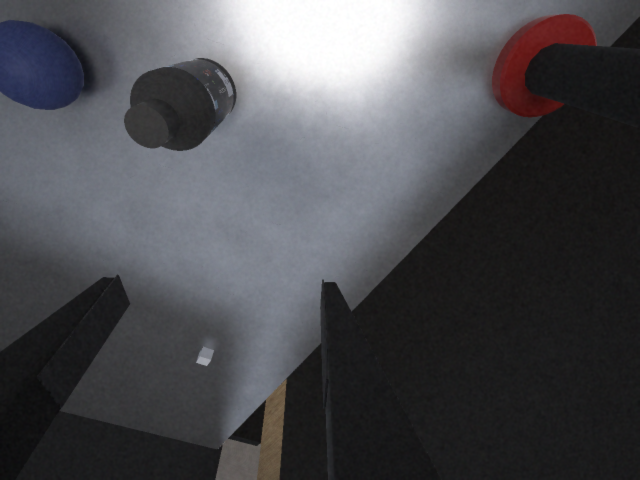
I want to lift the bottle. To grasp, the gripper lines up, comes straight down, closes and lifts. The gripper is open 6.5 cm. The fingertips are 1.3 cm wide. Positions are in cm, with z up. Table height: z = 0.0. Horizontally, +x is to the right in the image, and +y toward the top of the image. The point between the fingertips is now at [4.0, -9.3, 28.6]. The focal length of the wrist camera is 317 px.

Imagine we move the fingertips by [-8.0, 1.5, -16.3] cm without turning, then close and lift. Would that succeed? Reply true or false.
true

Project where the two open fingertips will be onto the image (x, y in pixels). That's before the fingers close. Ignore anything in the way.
[116, 122] and [207, 126]

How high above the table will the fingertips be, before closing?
12.3 cm

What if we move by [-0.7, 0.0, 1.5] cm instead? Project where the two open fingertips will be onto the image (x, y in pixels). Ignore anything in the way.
[75, 326] and [299, 329]

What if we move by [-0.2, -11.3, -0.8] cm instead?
[198, 433] and [317, 433]

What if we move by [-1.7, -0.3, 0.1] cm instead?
[74, 298] and [270, 302]

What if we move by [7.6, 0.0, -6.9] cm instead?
[338, 195] and [461, 199]

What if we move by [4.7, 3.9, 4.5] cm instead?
[207, 298] and [628, 306]

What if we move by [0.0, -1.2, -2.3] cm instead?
[162, 274] and [319, 277]

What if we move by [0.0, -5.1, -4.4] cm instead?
[198, 304] and [318, 306]
